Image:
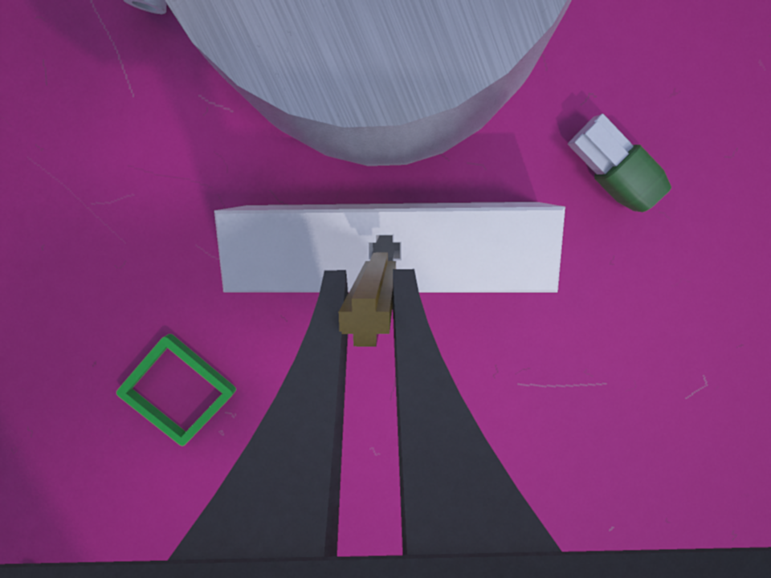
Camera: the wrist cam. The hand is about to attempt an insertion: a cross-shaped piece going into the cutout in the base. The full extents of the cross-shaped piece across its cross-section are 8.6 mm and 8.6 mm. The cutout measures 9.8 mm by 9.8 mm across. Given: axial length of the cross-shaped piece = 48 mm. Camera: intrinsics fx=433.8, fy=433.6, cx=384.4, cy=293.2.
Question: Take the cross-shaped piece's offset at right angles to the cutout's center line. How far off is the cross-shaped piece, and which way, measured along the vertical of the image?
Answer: 2.6 mm toward the bottom
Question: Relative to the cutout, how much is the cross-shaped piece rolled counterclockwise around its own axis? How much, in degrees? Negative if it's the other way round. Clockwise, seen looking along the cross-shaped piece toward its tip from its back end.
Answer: 0
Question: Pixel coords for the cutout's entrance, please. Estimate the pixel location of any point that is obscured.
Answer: (384, 250)
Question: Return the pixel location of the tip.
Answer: (380, 267)
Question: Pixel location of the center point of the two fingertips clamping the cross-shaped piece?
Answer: (370, 287)
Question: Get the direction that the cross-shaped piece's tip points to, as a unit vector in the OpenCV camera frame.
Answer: [0.05, -0.25, 0.97]
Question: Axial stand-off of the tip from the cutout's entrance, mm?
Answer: Hard to tell from nearly end-on: roughly 3 to 17 mm. A look from the side would help.
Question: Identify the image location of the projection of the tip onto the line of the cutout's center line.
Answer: (381, 258)
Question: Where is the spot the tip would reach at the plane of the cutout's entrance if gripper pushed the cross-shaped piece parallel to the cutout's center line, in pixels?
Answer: (383, 259)
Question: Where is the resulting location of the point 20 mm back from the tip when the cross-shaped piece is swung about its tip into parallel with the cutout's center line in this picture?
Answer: (375, 284)
